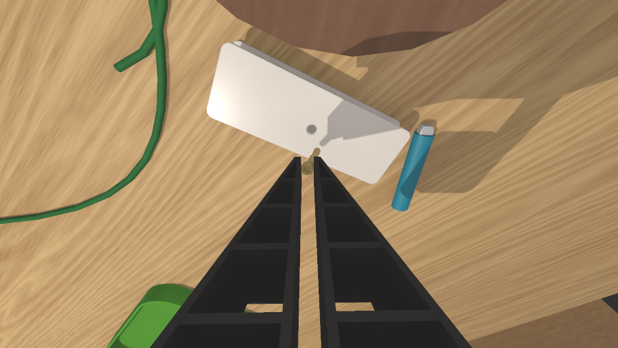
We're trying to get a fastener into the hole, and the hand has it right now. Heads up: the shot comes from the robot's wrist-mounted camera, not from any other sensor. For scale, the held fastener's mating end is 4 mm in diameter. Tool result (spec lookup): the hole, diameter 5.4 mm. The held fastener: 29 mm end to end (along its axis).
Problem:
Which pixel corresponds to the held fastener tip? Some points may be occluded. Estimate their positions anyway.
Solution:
[317, 150]
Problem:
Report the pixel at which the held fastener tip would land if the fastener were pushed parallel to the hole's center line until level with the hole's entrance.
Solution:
[316, 146]
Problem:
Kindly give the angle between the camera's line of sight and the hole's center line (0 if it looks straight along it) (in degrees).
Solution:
21 degrees
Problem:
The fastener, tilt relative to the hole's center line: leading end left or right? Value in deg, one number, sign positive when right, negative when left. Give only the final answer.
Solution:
+11
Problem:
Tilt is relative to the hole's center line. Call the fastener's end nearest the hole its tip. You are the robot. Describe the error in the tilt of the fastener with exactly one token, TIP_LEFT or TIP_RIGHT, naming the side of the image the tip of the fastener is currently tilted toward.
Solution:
TIP_RIGHT
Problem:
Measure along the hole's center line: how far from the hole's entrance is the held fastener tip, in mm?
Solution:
6.2 mm
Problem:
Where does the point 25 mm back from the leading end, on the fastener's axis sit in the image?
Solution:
[308, 165]
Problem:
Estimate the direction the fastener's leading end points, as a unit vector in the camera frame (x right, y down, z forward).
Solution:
[0.20, -0.39, 0.90]
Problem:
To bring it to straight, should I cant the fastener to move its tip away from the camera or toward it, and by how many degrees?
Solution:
Tip toward the camera, 9°
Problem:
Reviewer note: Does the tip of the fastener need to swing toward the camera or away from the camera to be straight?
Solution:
The tip needs to swing 9° toward the camera.
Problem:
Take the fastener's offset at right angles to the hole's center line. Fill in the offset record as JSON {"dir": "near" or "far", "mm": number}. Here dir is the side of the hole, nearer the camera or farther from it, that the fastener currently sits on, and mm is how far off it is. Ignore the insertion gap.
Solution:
{"dir": "far", "mm": 10.9}
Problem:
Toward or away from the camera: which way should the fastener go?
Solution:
Toward the camera
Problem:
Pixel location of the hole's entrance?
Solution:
[311, 129]
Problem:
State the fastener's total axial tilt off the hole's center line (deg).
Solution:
14 degrees
